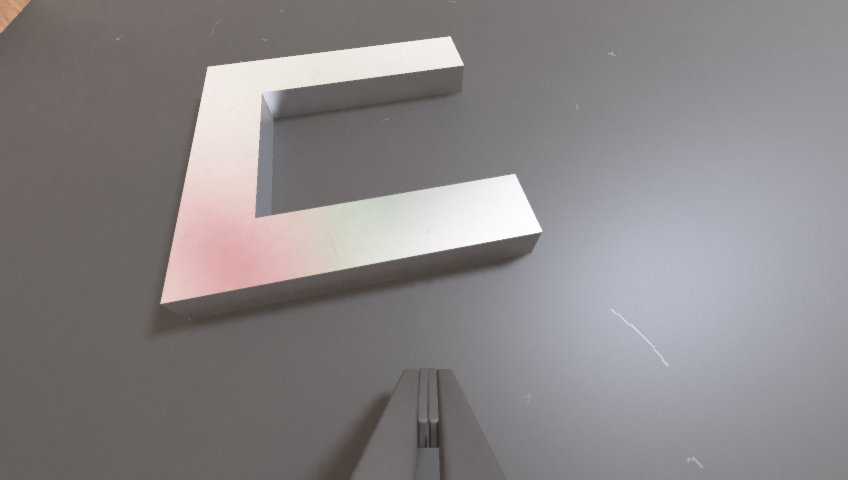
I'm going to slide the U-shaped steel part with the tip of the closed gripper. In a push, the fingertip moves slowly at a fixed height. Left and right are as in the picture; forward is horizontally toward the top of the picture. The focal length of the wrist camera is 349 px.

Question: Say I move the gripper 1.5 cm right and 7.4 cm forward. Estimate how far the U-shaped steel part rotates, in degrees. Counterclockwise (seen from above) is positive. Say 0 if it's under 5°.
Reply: 18

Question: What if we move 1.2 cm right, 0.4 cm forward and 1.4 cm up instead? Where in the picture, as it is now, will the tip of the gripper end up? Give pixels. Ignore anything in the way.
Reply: (476, 351)

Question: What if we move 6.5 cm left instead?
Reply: (198, 379)
